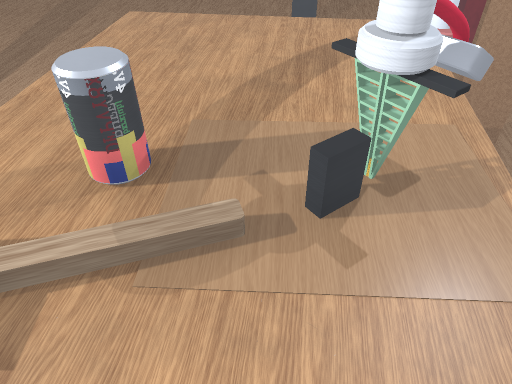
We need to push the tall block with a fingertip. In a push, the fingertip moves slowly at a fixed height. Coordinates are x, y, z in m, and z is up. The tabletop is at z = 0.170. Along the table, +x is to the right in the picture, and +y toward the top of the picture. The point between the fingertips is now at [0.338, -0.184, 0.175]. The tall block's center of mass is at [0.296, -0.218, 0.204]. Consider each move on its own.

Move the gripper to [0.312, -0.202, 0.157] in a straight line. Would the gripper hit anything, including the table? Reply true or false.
true

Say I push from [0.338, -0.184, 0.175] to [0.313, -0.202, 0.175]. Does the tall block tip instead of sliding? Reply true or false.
false
